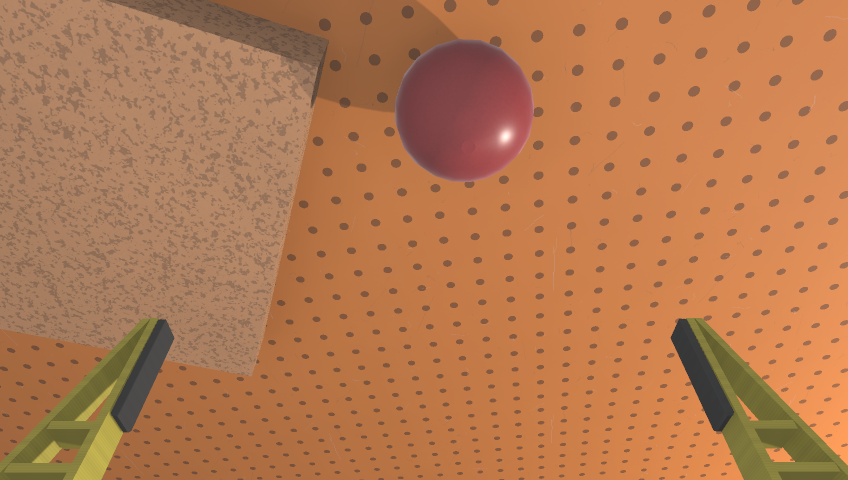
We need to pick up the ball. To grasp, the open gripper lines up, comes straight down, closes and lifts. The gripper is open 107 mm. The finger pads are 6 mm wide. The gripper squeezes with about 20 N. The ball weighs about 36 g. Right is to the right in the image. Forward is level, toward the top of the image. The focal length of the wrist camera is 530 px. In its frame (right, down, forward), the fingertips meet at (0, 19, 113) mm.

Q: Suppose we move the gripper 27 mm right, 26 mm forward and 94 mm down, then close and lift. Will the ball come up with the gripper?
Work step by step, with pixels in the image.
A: Open fingertips: (340, 47) and (675, 47)
Their height above the table: 28 mm
Way in: clear.
The fingers overlap it by 7 mm from their tips.
They only catch its edge, so the first finger pushes it aside.
Answer: No

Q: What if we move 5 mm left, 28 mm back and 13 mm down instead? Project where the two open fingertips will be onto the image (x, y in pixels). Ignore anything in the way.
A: (202, 360) and (604, 360)

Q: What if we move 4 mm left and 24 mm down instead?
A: (191, 253) and (622, 253)

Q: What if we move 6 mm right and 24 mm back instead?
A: (226, 394) and (669, 393)

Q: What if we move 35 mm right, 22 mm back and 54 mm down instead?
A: (365, 244) and (700, 244)

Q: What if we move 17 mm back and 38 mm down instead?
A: (236, 266) and (608, 266)
